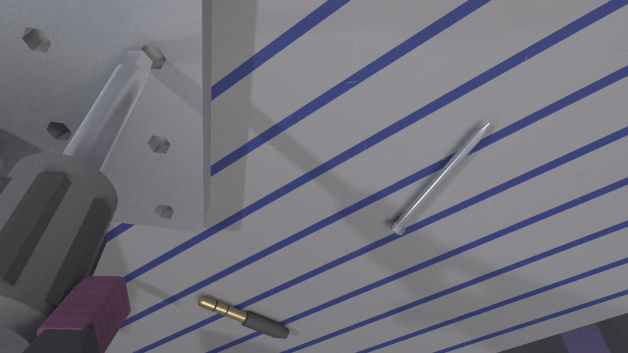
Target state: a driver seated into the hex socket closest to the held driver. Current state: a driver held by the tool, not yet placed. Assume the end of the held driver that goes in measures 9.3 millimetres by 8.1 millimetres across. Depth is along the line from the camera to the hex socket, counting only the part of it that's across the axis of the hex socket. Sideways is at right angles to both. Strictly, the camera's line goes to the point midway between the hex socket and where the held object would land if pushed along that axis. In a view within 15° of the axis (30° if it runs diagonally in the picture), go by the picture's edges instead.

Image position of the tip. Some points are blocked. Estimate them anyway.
[139, 61]
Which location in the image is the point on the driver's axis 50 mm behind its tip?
[86, 154]
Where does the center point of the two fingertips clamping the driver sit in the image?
[21, 292]
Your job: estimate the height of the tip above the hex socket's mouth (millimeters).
5.1 mm
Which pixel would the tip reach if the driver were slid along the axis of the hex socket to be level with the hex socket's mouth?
[143, 54]
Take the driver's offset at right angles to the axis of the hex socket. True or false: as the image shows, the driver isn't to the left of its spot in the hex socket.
False
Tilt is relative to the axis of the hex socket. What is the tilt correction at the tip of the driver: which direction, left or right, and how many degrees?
Right, 3°
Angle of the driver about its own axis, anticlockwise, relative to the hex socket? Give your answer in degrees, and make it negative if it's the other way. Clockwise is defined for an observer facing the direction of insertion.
9
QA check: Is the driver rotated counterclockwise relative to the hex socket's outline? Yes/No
Yes
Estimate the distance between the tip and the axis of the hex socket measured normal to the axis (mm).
2.8 mm
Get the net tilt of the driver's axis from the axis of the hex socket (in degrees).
3 deg
